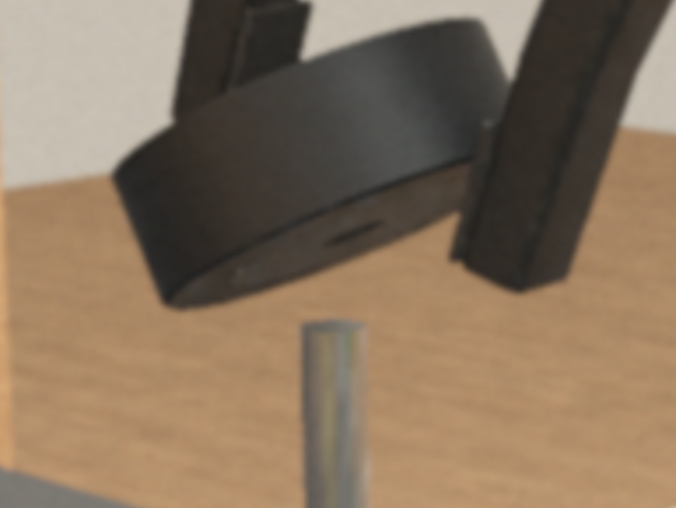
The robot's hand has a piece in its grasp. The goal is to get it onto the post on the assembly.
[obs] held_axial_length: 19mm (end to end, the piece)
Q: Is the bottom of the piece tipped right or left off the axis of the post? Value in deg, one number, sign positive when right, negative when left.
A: 20.9
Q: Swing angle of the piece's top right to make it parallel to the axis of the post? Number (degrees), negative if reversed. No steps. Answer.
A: 20.9
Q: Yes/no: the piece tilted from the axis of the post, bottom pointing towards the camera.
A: Yes
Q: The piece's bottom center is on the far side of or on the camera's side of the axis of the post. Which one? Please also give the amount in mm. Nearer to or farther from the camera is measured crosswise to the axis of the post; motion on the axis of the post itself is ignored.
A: Hard to tell from this view: somewhere between 11.0 mm to the camera's side and 0.0 mm. A closer look or another angle would help.
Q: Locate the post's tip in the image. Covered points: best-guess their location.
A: (332, 325)
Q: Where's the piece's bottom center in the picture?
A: (352, 234)
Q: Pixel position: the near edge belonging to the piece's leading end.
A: (328, 212)
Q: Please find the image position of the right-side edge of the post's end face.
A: (366, 325)
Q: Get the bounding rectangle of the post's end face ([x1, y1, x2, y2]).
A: [299, 319, 365, 332]
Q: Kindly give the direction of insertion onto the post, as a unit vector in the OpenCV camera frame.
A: [0.04, 0.99, 0.14]
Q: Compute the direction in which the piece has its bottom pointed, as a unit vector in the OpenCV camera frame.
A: [0.36, 0.91, -0.20]
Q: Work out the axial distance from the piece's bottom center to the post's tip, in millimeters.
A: 13.3 mm
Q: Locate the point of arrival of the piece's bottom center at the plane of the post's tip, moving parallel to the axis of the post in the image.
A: (354, 331)
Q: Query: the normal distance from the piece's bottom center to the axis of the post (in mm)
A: 4.7 mm
